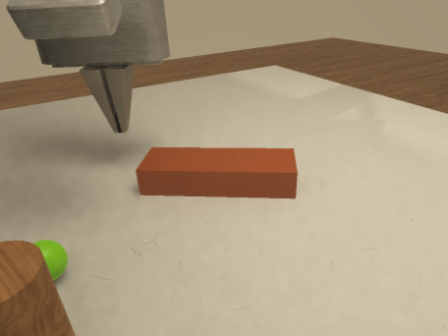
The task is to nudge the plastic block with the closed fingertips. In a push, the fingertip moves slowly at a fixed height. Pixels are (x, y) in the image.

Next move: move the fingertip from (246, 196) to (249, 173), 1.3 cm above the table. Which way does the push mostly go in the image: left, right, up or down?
up

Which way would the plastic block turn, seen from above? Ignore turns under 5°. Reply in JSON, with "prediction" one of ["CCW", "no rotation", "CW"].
{"prediction": "CCW"}
